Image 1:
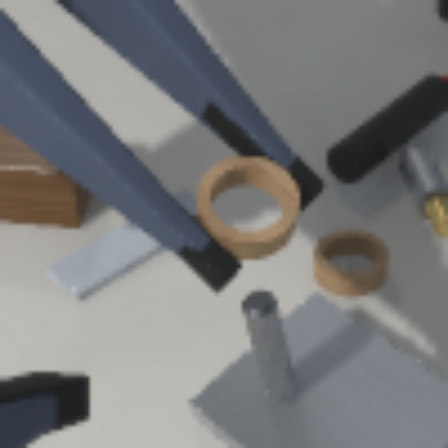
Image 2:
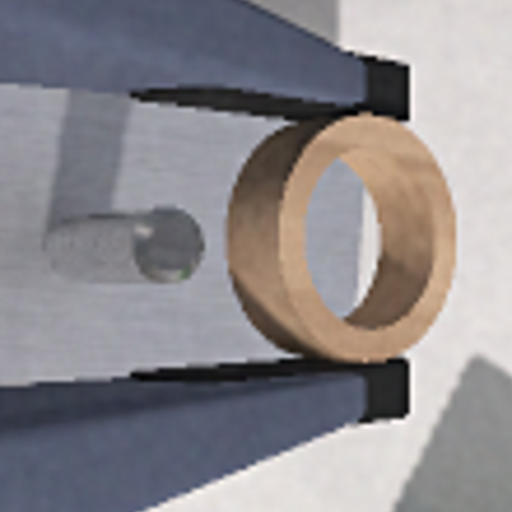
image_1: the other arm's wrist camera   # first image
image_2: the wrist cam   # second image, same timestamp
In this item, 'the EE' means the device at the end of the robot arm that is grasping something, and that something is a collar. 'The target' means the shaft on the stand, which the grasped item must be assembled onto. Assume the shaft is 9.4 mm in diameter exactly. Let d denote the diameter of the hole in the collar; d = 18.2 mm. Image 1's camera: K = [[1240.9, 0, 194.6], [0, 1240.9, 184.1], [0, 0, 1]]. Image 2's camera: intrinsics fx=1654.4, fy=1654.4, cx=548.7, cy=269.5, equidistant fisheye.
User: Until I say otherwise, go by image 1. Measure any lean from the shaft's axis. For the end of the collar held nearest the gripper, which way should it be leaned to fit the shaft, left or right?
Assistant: left
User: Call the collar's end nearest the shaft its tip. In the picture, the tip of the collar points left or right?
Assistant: left
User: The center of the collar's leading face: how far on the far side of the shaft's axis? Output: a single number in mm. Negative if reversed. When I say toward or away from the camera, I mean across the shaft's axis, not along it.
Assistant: -3
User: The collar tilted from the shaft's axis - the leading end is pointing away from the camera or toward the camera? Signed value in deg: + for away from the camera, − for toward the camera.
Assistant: 14
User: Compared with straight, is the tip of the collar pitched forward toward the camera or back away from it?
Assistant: The tip is pitched back away from the camera.
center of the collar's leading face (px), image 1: (246, 217)
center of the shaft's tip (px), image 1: (258, 300)
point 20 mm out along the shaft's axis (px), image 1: (245, 250)
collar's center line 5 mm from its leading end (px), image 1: (247, 206)
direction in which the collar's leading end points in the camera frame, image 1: [-0.02, 0.55, 0.84]
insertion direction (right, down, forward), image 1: [0.20, 0.69, 0.70]
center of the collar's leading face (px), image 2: (316, 239)
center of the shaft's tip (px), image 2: (172, 245)
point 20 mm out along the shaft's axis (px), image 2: (233, 243)
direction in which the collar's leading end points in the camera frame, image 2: [-0.76, 0.00, 0.64]
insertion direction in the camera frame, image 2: [-0.54, 0.00, 0.84]
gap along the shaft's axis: 34 mm
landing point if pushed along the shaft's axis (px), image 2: (198, 244)
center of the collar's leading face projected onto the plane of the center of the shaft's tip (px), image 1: (268, 305)
